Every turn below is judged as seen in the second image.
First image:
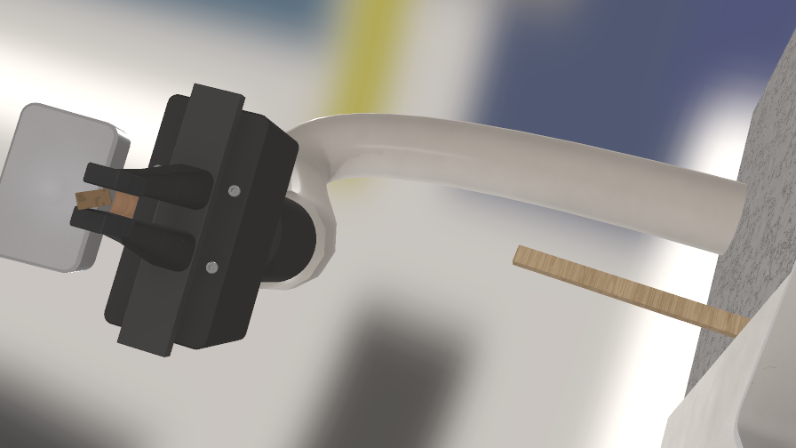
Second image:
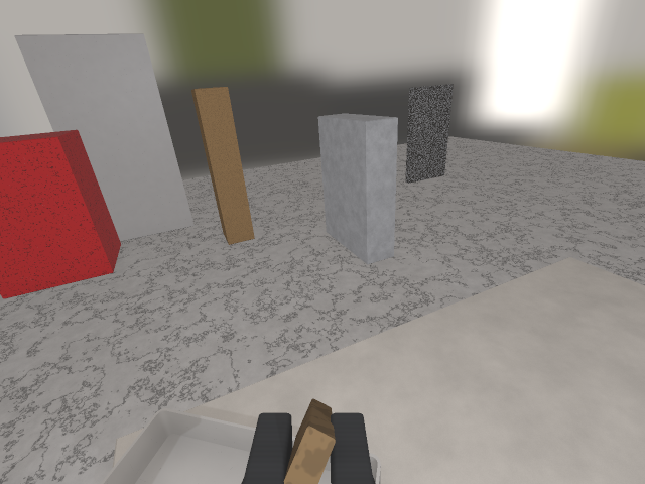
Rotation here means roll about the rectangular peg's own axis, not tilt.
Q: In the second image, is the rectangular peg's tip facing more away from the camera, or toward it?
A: Away
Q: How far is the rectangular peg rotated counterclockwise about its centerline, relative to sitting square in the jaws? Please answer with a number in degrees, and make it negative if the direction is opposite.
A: -25.1
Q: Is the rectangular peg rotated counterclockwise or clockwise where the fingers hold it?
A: Clockwise
